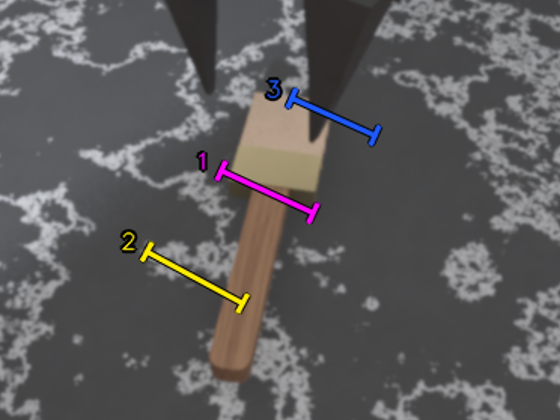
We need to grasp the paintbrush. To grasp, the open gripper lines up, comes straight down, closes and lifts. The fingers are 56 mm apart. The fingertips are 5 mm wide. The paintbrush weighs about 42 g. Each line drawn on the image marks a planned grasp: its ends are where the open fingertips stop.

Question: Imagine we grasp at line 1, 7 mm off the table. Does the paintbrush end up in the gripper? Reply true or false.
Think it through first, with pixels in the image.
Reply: Open fingertips: (221, 170) and (313, 213)
Way in: clear.
The fingers overlap it by 6 mm from their tips.
Width at the pads: 35 mm
Once gripped, the pads press on it about 20° from head-on.
Weight: about 42 g
Center of mass: (271, 194), 5 mm horizontally from the middle of where it's gripped
The pads can hold that.
Answer: true
